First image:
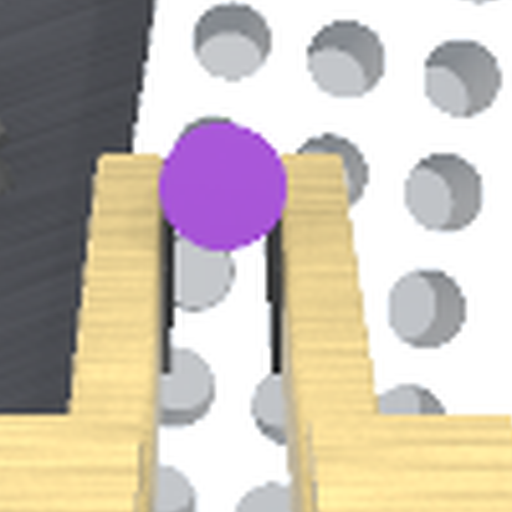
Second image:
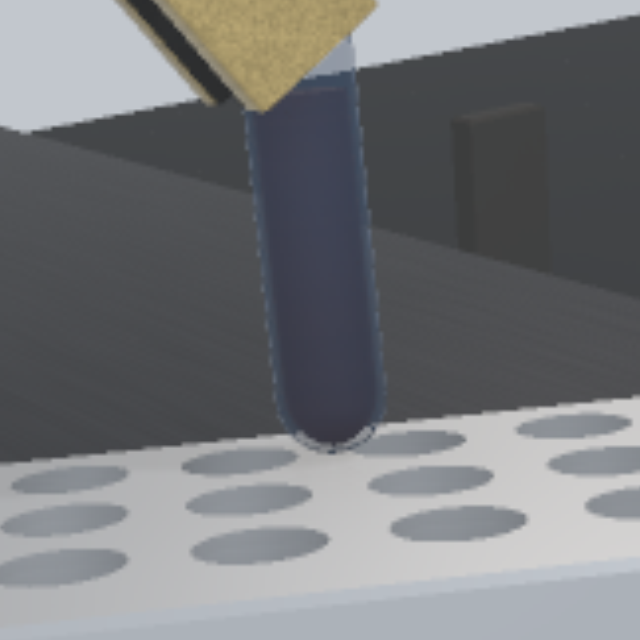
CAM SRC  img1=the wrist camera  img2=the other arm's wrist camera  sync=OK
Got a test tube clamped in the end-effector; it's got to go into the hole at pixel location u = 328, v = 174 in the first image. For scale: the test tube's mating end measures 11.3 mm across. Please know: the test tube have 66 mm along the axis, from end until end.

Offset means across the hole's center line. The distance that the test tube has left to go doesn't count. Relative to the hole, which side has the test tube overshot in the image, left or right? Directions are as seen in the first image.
Left
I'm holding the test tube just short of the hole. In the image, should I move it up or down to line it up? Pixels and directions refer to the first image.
up
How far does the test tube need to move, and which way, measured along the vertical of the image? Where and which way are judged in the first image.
5 mm toward the top
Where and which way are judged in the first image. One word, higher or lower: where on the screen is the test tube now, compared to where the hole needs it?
lower
